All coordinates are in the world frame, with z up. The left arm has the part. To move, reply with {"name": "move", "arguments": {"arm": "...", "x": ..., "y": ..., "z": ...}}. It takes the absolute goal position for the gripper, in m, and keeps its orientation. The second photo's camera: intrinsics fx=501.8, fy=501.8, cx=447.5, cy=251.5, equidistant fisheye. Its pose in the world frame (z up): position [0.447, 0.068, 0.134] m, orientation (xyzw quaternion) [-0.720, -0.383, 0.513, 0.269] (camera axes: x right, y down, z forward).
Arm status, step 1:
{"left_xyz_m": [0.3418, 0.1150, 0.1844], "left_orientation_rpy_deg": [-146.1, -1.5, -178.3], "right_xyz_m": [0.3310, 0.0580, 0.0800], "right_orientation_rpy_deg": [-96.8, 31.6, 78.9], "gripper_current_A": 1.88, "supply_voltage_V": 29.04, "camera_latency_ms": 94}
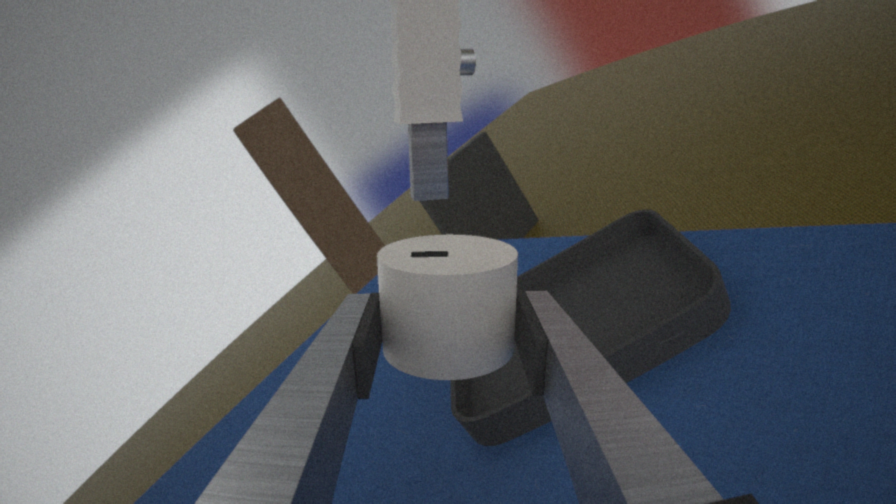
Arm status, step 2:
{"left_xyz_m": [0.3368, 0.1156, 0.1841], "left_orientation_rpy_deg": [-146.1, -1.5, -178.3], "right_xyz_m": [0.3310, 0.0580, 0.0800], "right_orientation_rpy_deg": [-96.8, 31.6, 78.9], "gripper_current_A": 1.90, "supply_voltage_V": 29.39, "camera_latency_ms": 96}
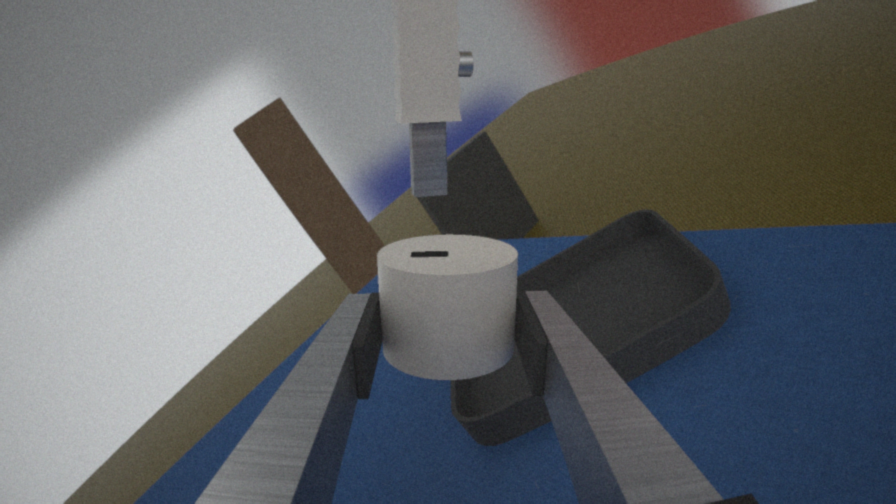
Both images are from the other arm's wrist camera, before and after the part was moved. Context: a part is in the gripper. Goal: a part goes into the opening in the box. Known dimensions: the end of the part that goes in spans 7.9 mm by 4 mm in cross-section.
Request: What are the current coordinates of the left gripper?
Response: [0.3368, 0.1156, 0.1841]

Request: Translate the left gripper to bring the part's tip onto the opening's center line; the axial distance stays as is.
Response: {"name": "move", "arguments": {"arm": "left", "x": 0.3368, "y": 0.1154, "z": 0.1842}}

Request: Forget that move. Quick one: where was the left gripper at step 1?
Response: [0.3418, 0.1150, 0.1844]
